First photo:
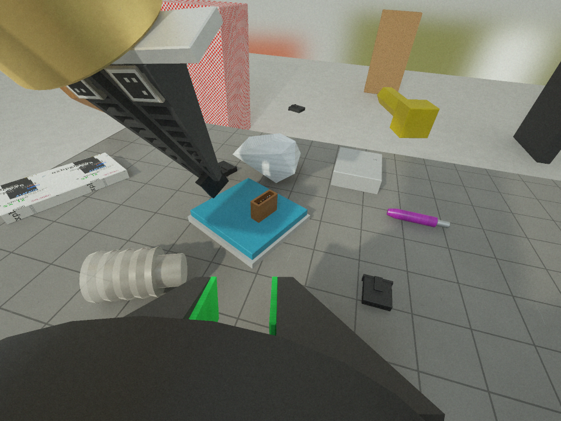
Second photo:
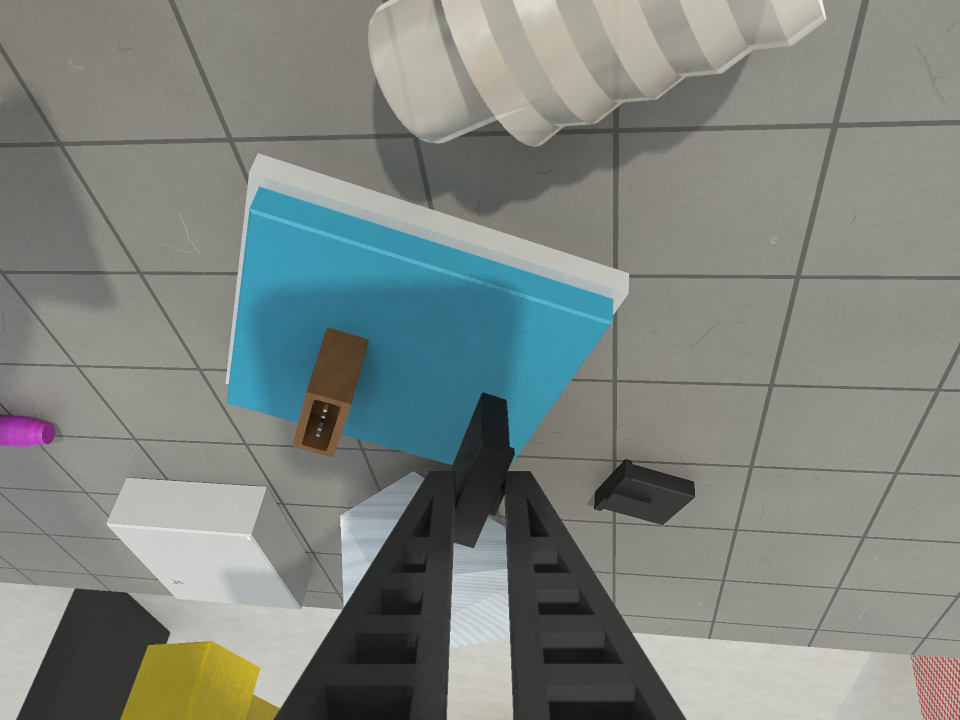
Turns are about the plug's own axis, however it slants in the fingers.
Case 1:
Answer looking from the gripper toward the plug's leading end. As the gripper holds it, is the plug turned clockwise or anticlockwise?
clockwise
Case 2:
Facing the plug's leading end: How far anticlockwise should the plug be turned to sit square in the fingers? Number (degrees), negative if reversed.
-20
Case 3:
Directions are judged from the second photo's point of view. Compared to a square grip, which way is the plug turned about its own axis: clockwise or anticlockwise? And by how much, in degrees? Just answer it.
clockwise, 20°
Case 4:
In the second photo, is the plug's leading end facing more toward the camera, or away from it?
away
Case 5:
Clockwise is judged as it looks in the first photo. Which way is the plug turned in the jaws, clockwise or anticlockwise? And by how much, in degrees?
clockwise, 20°
